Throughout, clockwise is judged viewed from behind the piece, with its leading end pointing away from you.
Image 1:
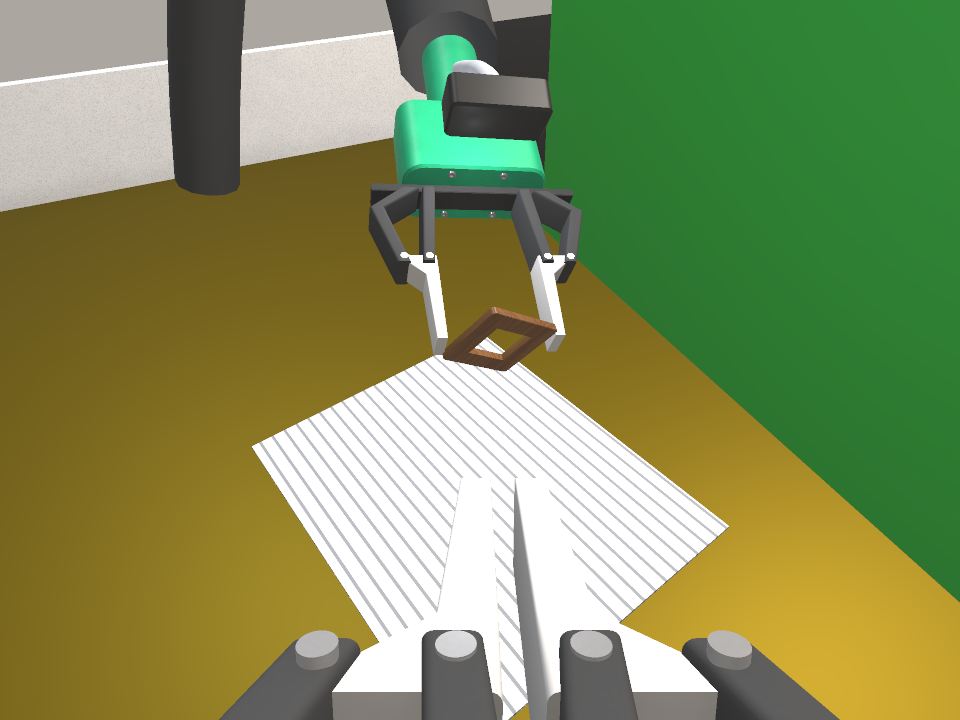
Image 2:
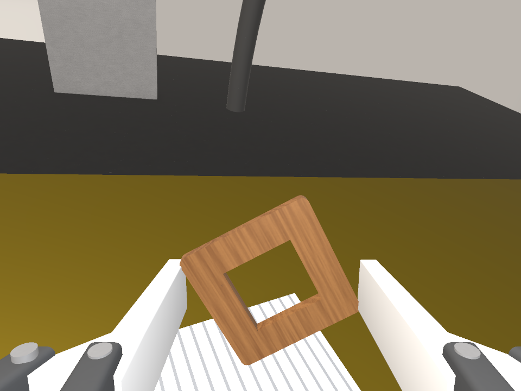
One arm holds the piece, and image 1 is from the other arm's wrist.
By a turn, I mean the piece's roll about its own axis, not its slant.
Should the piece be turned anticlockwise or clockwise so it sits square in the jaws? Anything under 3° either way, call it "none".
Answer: clockwise
